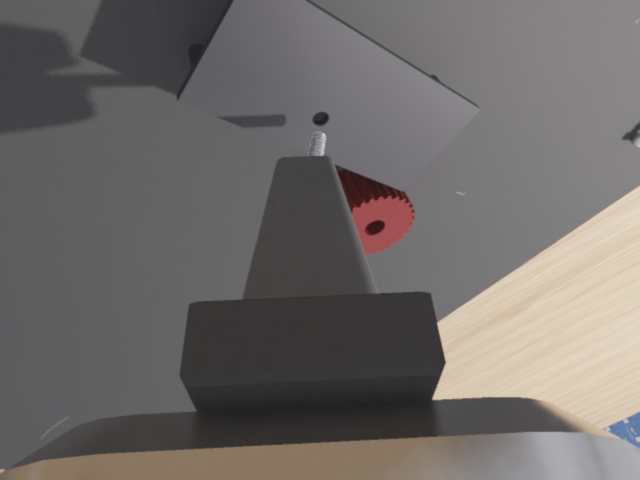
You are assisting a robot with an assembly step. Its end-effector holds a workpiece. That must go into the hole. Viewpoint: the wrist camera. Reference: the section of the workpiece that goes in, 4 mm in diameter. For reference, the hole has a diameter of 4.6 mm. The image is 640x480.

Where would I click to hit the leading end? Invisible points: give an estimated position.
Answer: (318,137)

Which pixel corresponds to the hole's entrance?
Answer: (320,119)

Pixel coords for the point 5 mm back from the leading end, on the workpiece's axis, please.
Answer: (316,149)

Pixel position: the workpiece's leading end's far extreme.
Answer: (321,142)

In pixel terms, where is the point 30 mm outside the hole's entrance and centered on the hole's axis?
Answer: (355,192)

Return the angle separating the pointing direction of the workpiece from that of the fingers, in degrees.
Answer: 8

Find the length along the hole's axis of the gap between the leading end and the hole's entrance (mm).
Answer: 7.4

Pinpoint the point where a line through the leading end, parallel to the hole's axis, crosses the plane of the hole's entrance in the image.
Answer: (311,120)

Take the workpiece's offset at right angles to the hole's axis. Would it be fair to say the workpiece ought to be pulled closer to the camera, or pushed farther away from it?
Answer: pushed

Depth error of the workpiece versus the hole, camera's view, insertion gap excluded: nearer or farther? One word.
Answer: nearer

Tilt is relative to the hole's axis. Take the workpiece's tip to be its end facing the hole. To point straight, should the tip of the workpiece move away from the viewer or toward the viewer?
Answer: toward

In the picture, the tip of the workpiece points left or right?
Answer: right

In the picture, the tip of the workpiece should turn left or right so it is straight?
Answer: left
